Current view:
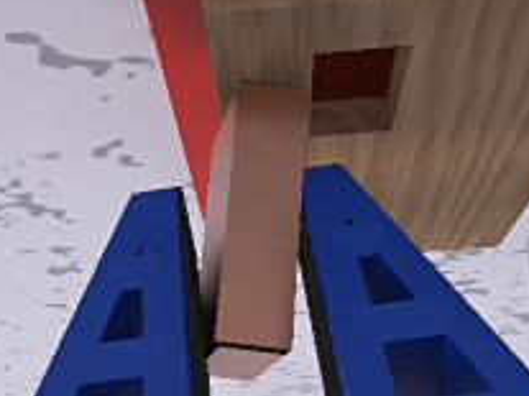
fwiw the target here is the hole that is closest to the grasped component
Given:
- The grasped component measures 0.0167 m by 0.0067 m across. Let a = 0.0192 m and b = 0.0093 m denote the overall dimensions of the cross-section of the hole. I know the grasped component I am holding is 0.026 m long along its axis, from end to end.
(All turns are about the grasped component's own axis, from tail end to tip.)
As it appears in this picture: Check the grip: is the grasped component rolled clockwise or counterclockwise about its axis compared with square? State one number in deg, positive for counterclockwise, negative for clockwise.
-13
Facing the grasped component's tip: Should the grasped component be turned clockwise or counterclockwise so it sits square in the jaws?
clockwise
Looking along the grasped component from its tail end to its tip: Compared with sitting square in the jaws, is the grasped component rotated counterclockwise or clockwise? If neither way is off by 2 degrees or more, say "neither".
clockwise
